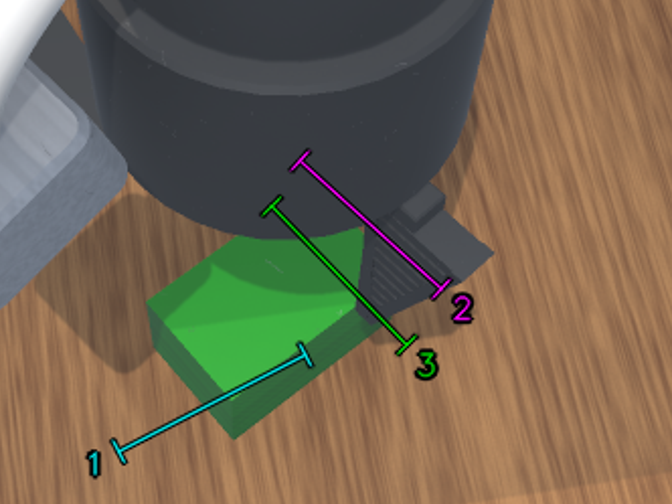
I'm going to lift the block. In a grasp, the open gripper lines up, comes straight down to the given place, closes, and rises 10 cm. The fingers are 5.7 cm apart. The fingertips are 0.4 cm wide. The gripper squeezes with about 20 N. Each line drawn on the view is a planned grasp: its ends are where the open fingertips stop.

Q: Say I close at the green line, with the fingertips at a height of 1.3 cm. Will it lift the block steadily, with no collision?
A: Yes.
